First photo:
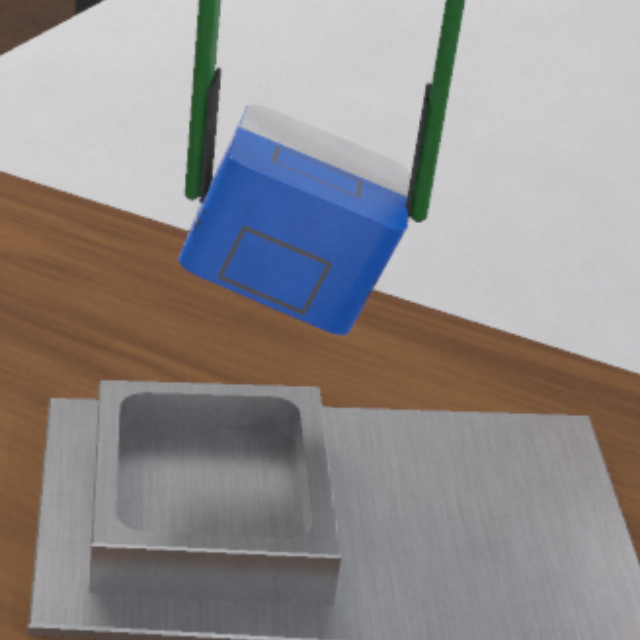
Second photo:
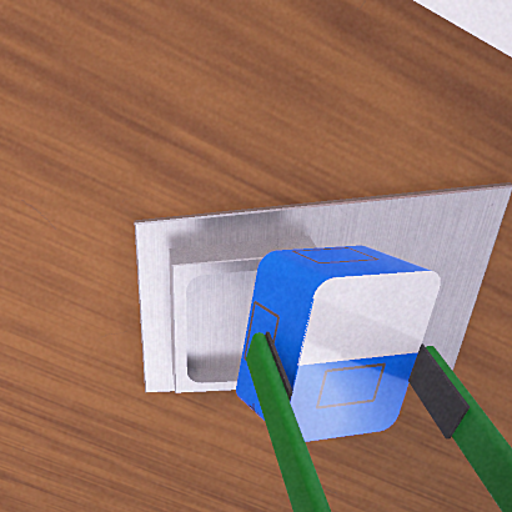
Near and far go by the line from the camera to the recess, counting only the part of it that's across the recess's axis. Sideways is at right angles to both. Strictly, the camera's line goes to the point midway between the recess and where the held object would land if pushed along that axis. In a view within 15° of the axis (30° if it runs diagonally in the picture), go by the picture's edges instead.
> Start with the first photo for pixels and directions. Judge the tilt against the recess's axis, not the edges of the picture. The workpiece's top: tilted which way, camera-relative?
Away from the camera.
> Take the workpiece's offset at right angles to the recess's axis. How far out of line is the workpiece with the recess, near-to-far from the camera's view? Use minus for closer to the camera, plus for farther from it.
+24 mm
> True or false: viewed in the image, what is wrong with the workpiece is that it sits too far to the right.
True
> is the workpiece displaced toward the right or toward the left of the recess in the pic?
toward the right
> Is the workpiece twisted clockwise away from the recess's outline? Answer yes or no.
Yes
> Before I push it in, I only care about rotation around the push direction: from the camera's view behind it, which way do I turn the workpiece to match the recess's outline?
Counterclockwise
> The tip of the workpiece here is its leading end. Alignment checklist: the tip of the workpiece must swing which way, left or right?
right
